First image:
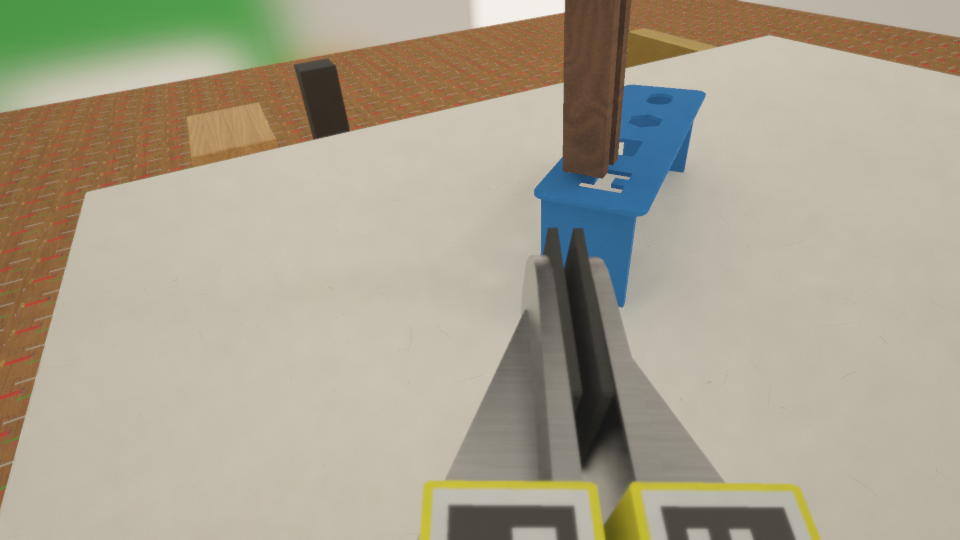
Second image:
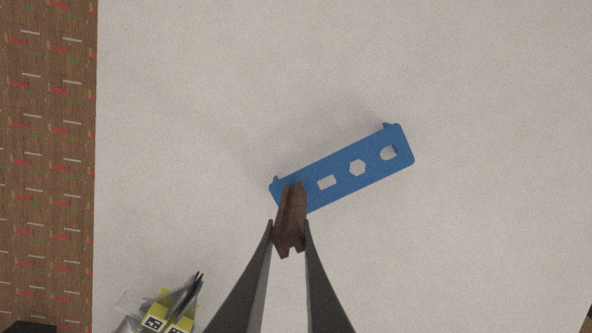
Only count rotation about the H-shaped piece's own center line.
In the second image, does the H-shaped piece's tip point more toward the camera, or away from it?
away
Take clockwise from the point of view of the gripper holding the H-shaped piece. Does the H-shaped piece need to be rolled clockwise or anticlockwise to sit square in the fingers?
clockwise
